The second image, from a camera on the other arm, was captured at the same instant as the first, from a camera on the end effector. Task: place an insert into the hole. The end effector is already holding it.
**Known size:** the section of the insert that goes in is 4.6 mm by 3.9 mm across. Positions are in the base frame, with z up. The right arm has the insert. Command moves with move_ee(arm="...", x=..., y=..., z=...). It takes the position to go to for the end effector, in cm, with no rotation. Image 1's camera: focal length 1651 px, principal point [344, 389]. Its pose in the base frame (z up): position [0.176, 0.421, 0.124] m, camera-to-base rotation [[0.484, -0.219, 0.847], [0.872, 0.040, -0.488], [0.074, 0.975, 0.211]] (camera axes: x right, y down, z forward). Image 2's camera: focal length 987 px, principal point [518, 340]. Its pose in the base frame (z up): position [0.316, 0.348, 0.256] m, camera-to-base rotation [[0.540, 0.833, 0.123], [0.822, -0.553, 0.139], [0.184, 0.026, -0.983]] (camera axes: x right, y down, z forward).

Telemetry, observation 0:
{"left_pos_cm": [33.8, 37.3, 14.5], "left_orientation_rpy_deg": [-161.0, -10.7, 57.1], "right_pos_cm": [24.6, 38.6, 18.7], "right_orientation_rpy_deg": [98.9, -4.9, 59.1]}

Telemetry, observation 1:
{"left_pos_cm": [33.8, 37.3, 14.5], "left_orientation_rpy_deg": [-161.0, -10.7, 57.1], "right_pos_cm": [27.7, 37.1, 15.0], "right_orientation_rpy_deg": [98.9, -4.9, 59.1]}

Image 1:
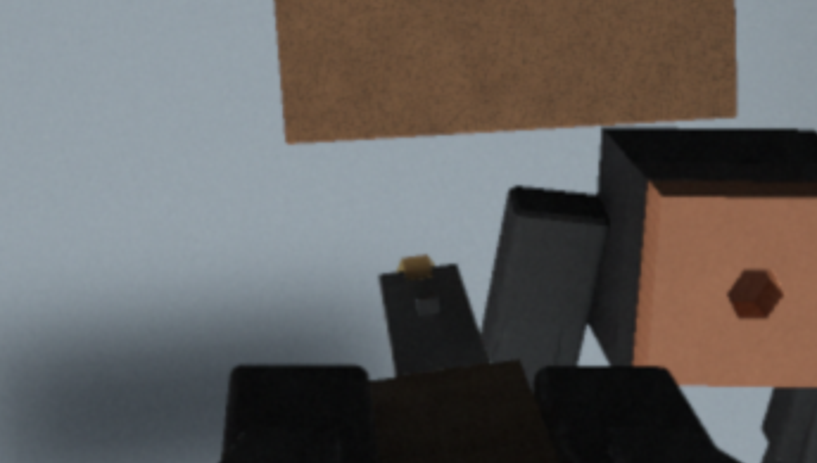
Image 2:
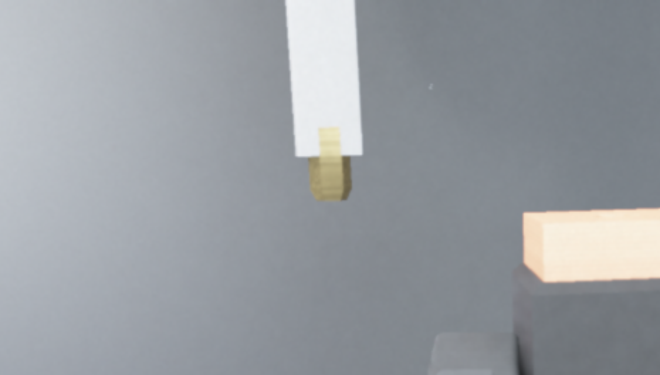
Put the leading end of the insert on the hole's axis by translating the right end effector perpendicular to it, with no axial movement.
move_ee(arm="right", x=29.3, y=39.7, z=15.5)
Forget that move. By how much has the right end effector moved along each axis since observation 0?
[3.1, -1.5, -3.7]
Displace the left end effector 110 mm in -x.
move_ee(arm="left", x=22.8, y=37.3, z=14.5)
